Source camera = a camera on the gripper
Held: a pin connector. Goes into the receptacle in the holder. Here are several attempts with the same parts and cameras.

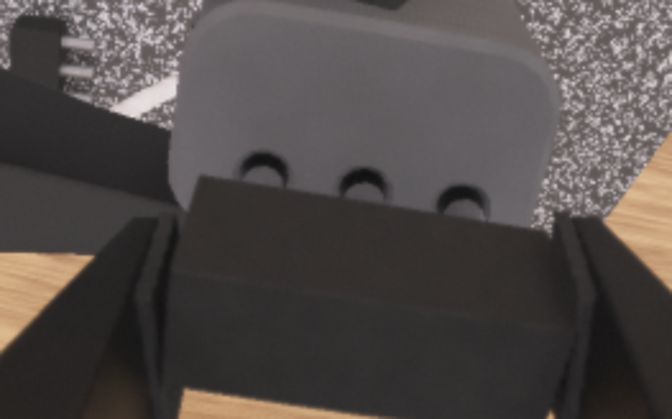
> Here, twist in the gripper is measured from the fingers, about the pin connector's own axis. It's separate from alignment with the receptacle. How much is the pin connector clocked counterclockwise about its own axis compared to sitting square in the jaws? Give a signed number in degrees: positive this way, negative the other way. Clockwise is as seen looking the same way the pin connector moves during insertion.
-11
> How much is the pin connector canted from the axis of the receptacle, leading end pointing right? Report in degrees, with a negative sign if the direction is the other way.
0
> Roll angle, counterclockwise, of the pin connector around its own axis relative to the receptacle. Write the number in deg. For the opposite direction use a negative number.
0
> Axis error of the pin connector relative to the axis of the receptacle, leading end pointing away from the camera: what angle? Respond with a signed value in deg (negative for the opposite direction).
-1
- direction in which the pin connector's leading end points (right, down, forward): [-0.01, -0.50, 0.87]
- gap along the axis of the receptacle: 1.8 mm

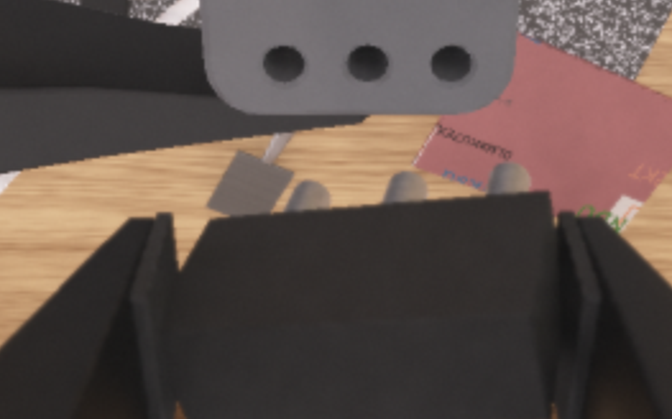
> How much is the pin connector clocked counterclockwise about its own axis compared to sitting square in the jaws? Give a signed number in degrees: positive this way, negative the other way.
+14
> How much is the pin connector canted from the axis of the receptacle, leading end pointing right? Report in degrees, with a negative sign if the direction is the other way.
+13
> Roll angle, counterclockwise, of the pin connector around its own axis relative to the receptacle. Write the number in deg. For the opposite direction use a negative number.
+14
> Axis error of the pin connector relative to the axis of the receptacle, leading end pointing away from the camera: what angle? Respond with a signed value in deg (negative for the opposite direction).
+1
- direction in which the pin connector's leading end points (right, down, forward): [0.22, -0.59, 0.78]
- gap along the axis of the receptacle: 32.7 mm

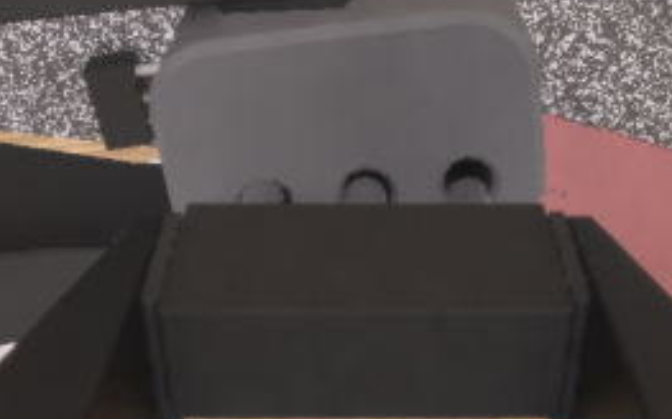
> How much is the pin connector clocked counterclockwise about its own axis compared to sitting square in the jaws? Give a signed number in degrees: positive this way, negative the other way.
0
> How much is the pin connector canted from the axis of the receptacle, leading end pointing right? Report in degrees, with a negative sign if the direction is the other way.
0
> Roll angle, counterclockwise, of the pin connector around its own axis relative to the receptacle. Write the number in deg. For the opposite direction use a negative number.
-7
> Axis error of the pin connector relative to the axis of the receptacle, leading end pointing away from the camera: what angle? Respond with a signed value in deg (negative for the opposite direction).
0
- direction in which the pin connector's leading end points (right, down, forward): [0.00, -0.54, 0.84]
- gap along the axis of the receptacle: 0.2 mm

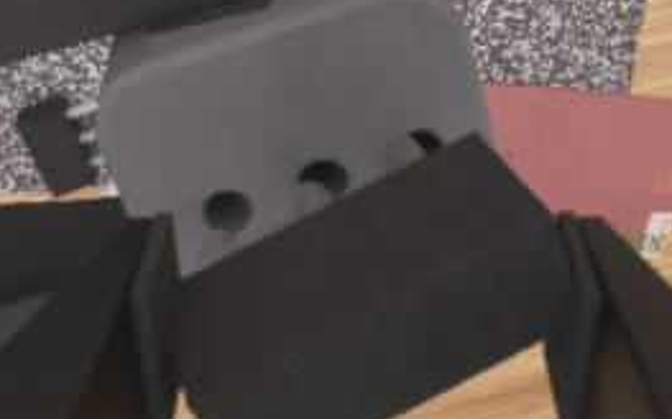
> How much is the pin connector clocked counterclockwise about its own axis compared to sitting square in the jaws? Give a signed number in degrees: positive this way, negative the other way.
+21
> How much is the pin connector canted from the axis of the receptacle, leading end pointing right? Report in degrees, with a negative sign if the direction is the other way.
-9
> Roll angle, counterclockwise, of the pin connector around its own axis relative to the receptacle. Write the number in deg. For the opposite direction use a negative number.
+6
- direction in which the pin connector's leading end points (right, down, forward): [-0.29, -0.50, 0.81]
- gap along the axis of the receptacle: 2.3 mm

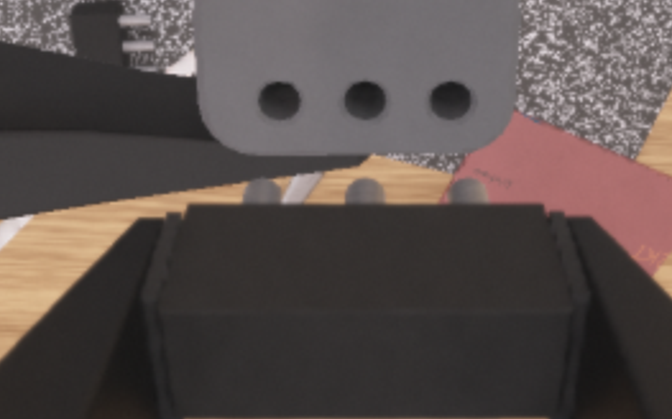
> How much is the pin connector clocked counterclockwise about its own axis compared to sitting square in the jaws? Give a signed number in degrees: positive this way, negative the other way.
0
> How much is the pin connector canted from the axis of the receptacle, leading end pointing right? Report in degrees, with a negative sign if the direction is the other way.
0
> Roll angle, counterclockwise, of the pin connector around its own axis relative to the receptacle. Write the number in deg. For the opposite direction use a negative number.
0
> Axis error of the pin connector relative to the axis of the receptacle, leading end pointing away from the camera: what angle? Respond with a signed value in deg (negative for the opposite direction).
0
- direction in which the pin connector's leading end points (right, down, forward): [0.00, -0.54, 0.84]
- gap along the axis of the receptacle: 26.6 mm

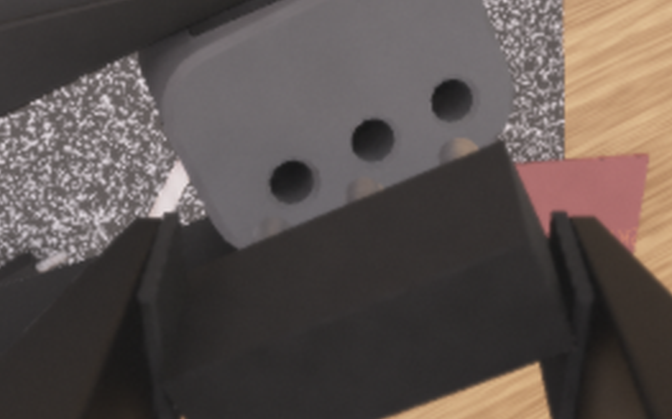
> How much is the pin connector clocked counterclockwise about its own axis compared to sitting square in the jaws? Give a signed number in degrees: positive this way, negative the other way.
+25
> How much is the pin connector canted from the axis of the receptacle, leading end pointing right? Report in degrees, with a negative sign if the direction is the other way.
+16
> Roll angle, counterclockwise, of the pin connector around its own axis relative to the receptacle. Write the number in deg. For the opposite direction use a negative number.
+4
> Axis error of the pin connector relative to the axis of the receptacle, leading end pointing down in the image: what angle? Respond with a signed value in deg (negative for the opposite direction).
-11
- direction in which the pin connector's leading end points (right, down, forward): [0.00, -0.54, 0.84]
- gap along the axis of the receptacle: 15.2 mm

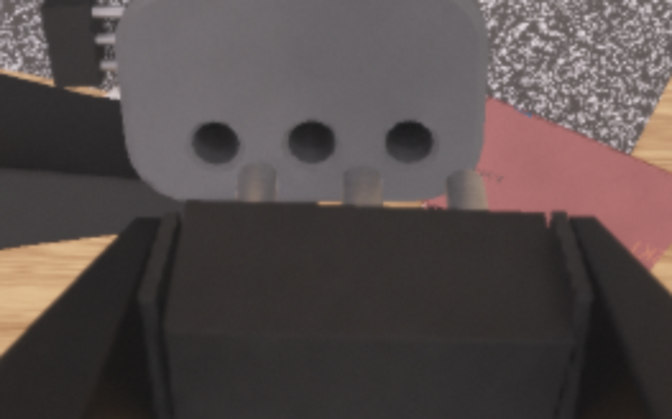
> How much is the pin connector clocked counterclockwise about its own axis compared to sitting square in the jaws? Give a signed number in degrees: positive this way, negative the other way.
-3
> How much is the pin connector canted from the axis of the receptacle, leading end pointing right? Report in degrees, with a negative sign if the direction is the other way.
-1
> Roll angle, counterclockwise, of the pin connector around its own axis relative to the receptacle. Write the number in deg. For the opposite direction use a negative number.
-3
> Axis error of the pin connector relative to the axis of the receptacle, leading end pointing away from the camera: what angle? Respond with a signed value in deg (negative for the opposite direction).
-6
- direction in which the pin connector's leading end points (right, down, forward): [-0.02, -0.64, 0.77]
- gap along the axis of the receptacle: 8.6 mm

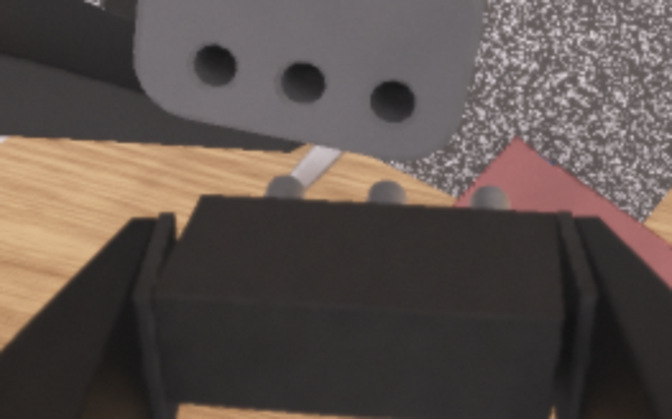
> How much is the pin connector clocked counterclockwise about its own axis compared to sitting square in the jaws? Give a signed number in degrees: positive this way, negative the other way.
0
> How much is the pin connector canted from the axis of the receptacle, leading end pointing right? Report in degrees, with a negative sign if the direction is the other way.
-1
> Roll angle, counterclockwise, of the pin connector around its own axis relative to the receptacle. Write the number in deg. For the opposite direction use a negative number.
+10
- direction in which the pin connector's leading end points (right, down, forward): [0.11, -0.52, 0.85]
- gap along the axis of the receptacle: 17.2 mm
